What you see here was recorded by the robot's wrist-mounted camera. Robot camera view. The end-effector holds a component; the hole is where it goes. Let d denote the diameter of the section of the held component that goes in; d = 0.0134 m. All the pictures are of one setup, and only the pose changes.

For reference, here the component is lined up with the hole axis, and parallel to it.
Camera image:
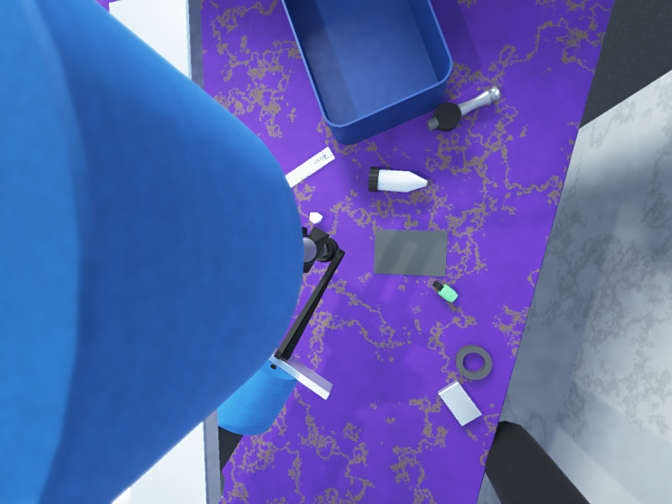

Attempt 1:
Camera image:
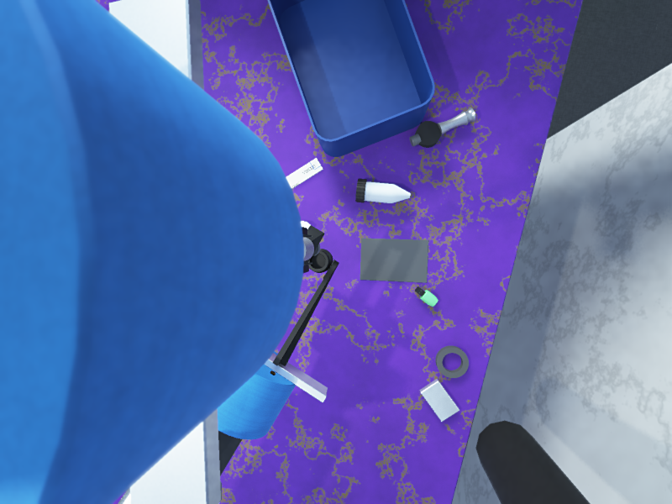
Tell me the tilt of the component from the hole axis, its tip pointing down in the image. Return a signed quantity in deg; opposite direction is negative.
-1
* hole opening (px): [317, 261]
